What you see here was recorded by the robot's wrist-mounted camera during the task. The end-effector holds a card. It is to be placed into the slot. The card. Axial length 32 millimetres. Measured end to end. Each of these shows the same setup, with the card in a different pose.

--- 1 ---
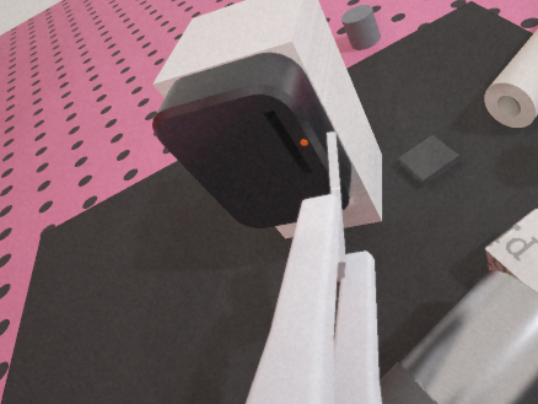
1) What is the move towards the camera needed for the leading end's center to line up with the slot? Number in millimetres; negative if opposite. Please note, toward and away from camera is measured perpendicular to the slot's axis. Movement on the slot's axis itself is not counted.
-7.7
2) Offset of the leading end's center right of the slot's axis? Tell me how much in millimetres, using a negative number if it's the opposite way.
11.8
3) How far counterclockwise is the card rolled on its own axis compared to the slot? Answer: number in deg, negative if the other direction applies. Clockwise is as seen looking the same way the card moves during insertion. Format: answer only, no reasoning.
-21
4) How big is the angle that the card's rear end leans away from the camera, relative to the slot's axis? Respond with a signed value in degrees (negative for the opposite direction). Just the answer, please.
17
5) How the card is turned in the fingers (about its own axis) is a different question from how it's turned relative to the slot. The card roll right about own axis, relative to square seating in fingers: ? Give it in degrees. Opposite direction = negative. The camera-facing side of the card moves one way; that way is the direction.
21
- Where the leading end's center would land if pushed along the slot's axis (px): (334, 133)

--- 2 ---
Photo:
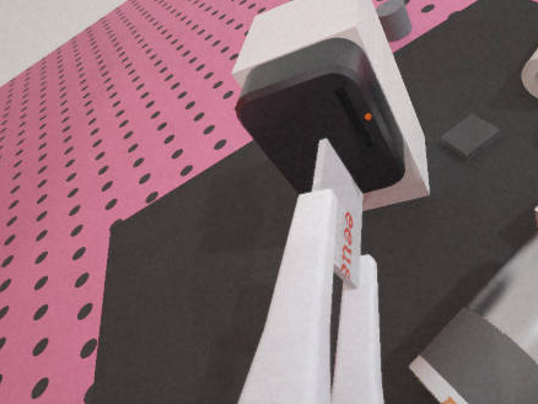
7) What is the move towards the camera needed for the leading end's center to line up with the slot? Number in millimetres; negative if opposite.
-2.0
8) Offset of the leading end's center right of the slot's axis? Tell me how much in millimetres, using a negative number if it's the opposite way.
-2.6
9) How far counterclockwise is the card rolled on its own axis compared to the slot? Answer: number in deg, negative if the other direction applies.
0
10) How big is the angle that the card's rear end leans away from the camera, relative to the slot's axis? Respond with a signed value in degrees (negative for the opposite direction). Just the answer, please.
0
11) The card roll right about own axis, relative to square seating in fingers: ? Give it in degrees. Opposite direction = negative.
-4
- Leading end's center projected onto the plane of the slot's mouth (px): (347, 114)

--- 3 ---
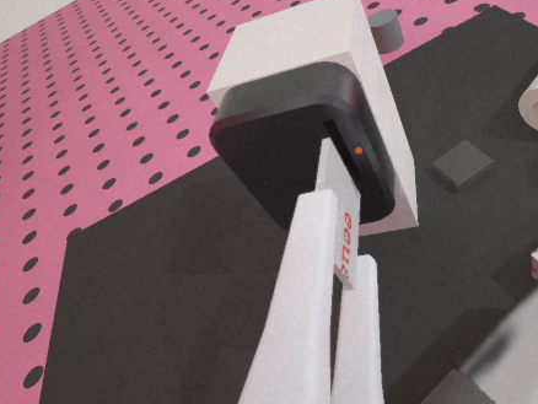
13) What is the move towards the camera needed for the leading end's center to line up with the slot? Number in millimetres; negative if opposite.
0.0
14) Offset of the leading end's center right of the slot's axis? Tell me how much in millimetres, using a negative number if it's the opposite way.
0.0
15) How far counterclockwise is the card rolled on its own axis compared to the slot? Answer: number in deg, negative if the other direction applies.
0
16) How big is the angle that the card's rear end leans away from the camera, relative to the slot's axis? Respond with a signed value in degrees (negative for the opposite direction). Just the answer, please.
0
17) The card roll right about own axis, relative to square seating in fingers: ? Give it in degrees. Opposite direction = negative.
0
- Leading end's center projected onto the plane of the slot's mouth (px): (344, 153)

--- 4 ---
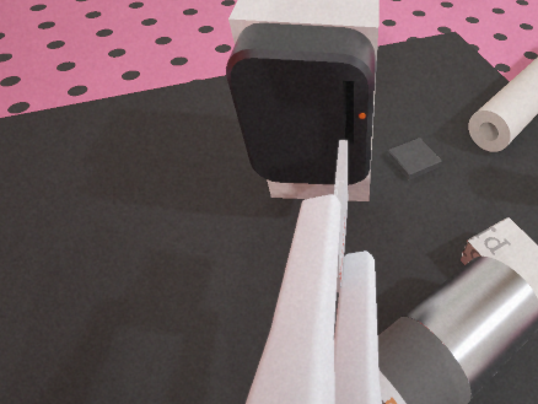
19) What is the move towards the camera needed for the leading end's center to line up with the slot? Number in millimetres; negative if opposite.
-0.4
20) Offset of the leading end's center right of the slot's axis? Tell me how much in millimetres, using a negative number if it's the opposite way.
0.1
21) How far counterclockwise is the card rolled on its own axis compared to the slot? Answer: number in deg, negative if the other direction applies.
0
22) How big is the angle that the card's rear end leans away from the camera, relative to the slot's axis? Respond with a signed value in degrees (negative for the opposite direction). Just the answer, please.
0
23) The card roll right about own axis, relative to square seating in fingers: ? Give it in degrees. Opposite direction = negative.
20
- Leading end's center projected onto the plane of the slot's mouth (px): (349, 113)

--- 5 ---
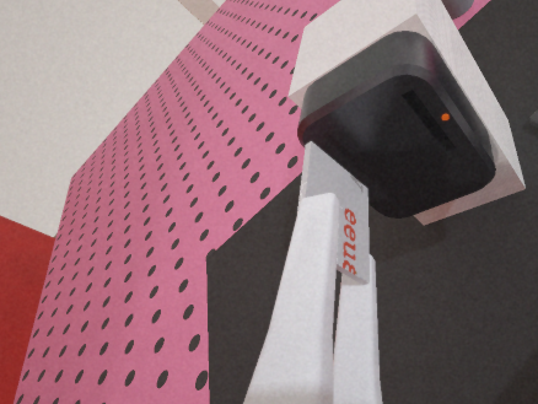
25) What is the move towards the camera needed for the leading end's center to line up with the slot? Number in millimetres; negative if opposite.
8.6
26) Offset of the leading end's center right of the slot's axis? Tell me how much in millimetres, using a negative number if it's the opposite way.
-25.6
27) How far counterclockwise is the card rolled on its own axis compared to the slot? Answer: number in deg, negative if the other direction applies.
2
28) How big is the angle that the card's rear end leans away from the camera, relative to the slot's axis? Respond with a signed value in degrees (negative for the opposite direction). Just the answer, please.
-2
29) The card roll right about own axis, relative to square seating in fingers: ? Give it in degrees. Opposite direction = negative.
-20
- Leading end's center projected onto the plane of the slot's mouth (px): (341, 145)

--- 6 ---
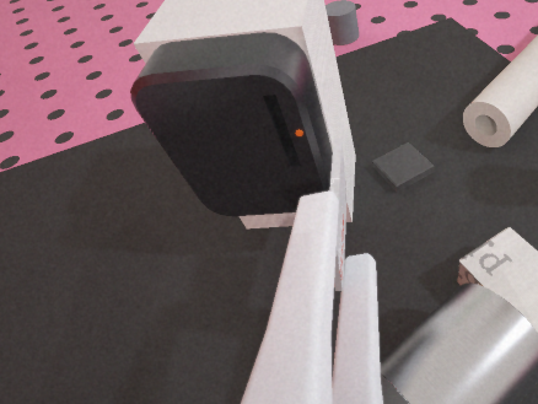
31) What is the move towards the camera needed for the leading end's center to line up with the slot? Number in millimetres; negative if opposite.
4.7
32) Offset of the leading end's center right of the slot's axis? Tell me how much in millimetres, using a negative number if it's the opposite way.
17.1
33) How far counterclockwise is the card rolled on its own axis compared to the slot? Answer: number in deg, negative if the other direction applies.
-6
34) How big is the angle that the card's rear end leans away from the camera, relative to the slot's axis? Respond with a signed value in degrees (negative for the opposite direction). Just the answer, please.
0
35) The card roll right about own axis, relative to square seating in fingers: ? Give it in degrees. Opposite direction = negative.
18
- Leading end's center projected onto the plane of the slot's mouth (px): (342, 156)

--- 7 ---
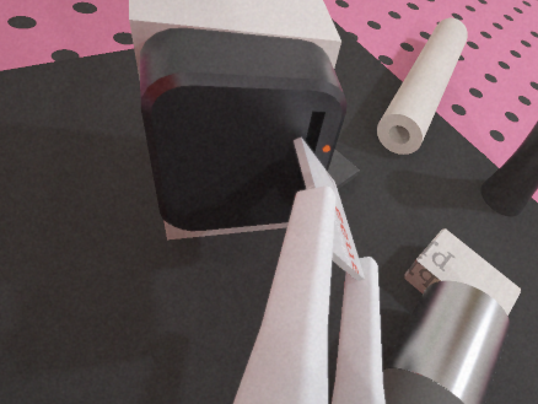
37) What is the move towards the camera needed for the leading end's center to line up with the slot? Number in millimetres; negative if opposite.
5.0
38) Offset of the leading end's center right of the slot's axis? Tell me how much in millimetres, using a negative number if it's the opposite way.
0.4
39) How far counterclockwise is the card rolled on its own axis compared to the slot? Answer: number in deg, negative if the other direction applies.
35
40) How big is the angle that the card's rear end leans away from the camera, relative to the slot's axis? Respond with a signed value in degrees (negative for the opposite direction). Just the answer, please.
3
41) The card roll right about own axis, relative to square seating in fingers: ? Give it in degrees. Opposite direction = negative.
-1
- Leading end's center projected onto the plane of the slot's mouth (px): (315, 159)

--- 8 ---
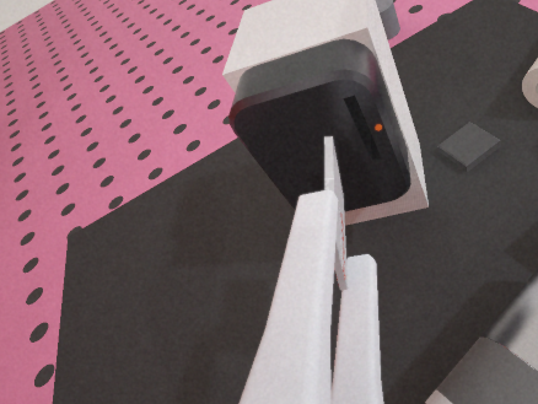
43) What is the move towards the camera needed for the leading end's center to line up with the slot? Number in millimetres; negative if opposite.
3.3
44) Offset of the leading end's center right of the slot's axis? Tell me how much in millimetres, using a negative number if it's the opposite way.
-8.3
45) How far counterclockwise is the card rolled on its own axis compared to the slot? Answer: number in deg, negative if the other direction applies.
-14
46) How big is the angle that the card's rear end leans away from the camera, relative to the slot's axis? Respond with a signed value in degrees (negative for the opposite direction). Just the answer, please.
0
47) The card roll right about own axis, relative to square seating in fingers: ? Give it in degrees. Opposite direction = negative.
14
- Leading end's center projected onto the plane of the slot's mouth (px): (335, 138)
